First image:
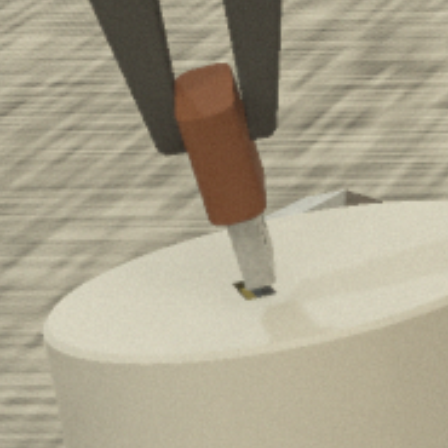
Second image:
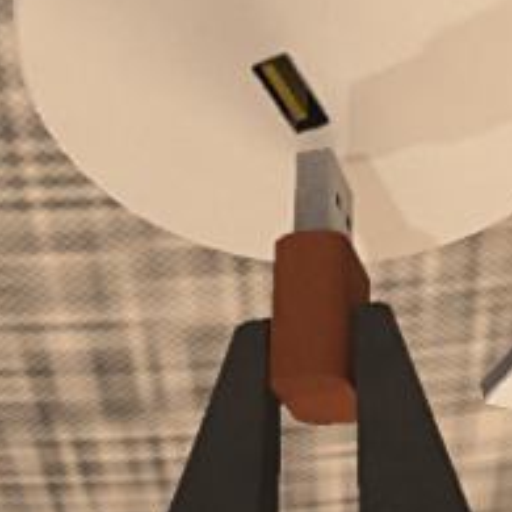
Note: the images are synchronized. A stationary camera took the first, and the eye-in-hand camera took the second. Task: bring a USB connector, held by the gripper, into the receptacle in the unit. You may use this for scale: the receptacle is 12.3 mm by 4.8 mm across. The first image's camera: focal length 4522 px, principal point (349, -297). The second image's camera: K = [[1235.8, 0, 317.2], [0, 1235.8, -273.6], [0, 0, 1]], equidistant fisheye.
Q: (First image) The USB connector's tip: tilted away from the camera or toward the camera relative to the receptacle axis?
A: away
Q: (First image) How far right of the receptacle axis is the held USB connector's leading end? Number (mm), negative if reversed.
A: 1.4
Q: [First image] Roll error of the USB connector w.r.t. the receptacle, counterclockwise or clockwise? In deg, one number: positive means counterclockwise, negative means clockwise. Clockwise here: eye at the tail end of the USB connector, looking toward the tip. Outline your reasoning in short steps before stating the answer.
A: Across its tip, its midline runs from (245, 271) to (274, 263)
Matched to the receptacle, that would run from (245, 273) to (274, 262)
So it's rolled about 13° clockwise
Final answer: -13
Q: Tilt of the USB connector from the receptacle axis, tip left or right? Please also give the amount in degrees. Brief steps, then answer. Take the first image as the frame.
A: Tip at (259, 267)
30 mm back along its center line: (203, 92)
If it were straight, that would be at (221, 70)
The difference has a component of 21.0 px left
At about 6.91 px/mm, that's 21.0 / 6.91 = 3.0 mm
Its tail end leans asin(3.0 / 30) = 6° that way, so its tip points right
Final answer: right, 6°
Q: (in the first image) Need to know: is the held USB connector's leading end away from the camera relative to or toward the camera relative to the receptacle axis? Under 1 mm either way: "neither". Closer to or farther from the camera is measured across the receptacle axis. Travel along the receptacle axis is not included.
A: toward
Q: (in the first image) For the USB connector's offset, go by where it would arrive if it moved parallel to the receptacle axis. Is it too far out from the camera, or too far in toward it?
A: Too far in toward the camera, 9.3 mm.
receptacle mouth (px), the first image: (254, 288)
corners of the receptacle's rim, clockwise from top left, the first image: (231, 283), (261, 276), (277, 293), (246, 301)
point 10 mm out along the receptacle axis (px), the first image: (241, 224)
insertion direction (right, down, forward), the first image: [0.19, 0.97, 0.13]
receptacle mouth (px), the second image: (291, 94)
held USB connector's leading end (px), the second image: (325, 173)
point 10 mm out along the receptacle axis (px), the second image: (289, 149)
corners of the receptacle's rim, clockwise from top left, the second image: (250, 66), (285, 52), (330, 121), (296, 134)
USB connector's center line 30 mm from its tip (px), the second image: (320, 400)
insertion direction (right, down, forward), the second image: [0.00, -0.39, 0.92]
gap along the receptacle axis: 5.3 mm
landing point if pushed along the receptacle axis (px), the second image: (325, 145)
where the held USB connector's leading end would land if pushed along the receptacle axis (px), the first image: (266, 302)
